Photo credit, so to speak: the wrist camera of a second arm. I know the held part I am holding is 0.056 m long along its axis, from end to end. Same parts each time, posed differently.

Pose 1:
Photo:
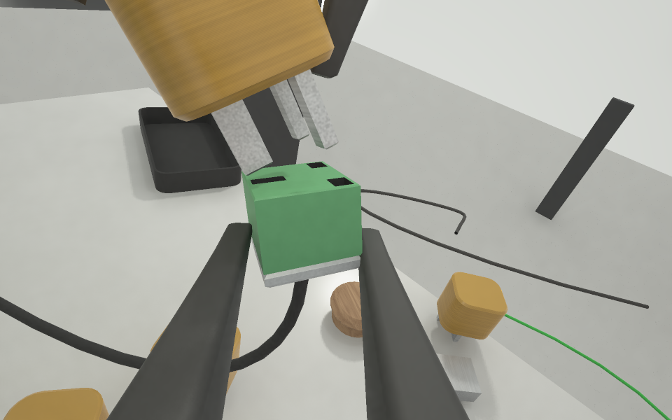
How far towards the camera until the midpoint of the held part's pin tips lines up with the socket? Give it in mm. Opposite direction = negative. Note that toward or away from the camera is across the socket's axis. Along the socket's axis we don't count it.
-0.5

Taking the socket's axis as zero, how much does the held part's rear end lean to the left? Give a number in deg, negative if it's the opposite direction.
+19
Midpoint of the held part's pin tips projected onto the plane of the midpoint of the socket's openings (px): x=285, y=177
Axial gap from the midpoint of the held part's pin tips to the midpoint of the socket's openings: 6.1 mm

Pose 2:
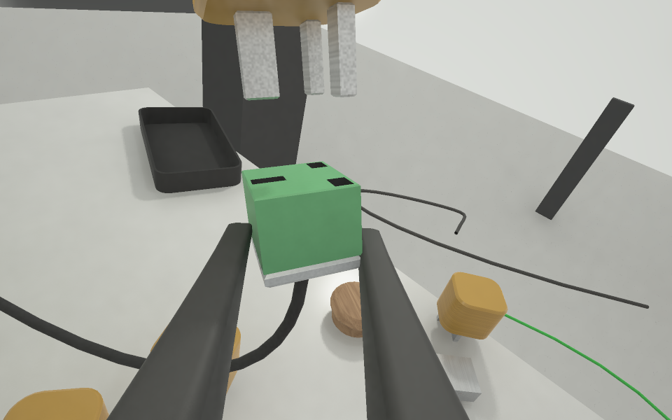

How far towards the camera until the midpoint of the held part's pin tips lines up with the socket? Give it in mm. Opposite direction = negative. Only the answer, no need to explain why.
-4.2

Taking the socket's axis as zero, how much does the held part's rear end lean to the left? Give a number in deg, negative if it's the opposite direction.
0
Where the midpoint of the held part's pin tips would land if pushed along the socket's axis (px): x=298, y=180
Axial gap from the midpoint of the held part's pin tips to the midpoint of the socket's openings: 21.4 mm

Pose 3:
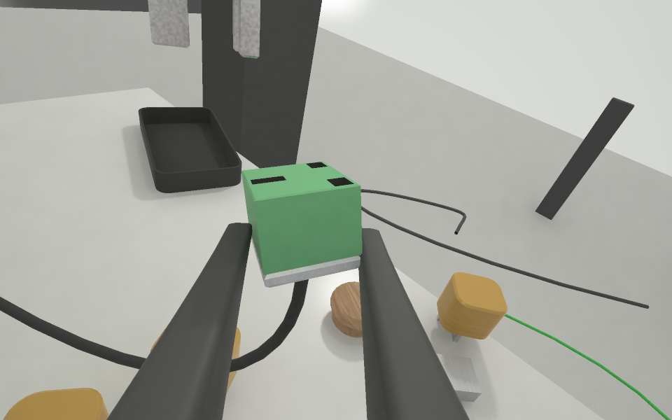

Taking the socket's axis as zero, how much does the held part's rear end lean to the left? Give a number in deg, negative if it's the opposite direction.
-8
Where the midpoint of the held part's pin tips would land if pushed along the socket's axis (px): x=225, y=180
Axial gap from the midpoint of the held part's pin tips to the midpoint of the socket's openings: 33.5 mm

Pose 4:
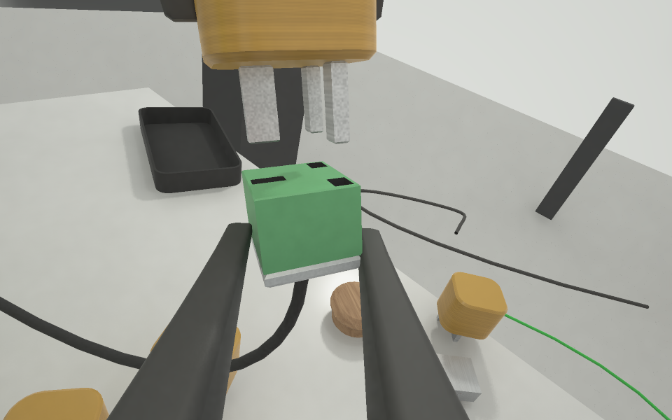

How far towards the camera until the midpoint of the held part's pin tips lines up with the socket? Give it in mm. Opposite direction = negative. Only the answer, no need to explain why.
0.0

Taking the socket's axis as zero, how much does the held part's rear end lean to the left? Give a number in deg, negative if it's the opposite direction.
0
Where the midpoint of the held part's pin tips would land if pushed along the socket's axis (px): x=295, y=176
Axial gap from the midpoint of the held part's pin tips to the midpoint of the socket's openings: 10.4 mm

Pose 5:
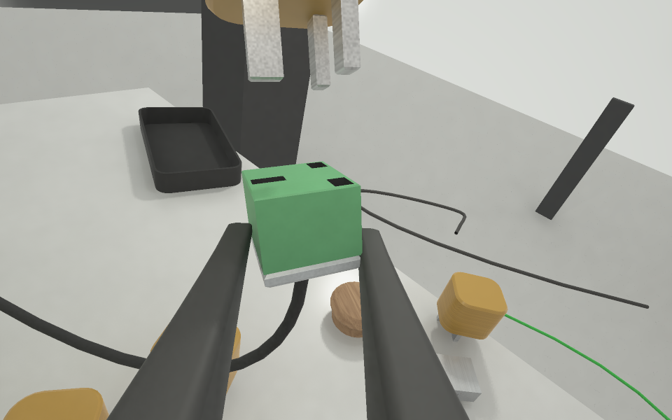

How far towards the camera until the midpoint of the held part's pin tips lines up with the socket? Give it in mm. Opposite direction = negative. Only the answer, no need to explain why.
-3.4

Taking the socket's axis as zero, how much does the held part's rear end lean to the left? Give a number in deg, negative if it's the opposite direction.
-1
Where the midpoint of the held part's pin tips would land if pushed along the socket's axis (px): x=304, y=179
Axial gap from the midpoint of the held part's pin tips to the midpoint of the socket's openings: 25.3 mm

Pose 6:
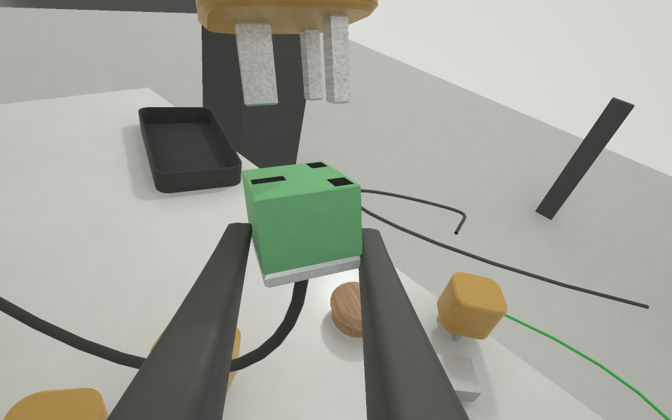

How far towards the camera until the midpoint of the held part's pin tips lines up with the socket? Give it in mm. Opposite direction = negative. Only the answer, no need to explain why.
-0.2

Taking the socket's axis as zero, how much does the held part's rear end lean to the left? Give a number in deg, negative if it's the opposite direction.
0
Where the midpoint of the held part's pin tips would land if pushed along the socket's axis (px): x=296, y=176
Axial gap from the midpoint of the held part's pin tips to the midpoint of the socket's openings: 19.8 mm

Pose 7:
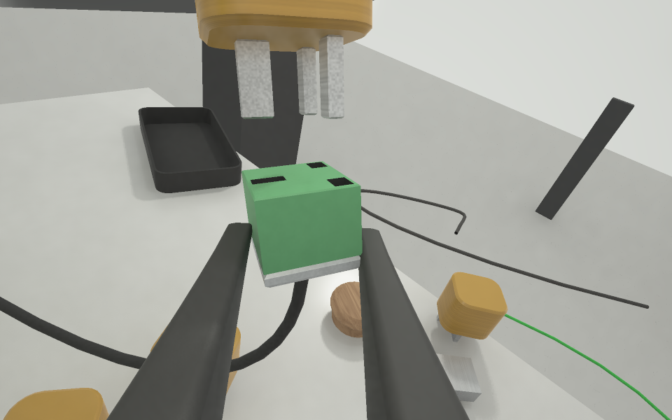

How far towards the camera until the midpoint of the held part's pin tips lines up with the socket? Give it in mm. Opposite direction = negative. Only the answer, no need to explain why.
+2.1

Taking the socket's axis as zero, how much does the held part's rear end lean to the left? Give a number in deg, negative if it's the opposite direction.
-2
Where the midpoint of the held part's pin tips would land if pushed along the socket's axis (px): x=291, y=175
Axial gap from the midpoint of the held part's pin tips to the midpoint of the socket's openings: 16.1 mm

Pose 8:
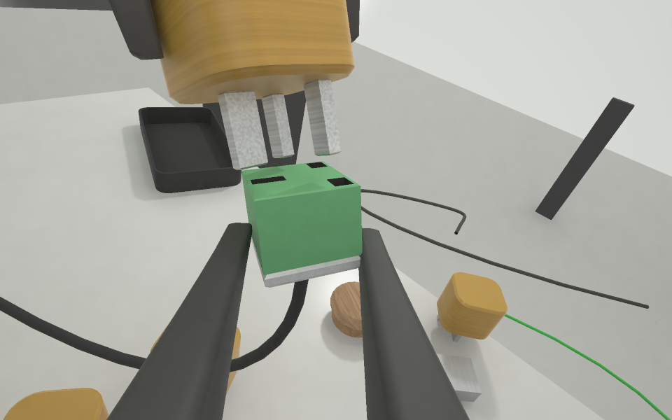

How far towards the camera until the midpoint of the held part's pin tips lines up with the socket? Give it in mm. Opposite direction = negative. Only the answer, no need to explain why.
-1.2

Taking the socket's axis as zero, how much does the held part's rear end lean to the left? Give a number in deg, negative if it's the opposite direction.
+5
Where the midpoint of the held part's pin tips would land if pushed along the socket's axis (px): x=277, y=179
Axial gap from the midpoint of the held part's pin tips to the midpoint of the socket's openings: 4.8 mm
